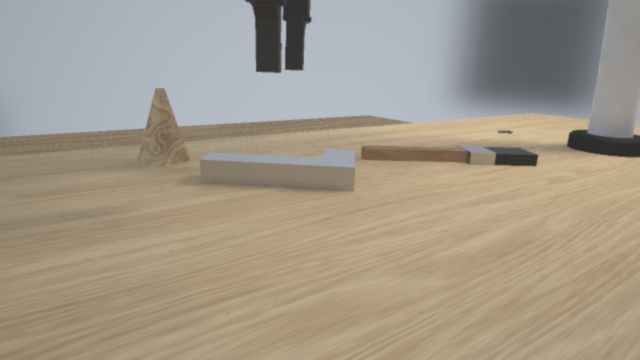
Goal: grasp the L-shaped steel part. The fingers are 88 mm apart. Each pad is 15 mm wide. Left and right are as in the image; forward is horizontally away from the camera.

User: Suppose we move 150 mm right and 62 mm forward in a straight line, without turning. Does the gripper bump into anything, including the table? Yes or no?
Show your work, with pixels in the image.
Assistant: Path of the gripper's tip: (283, 71) to (454, 76)
Height above the table: 88 mm to 88 mm
Nothing is in the way.
Answer: No
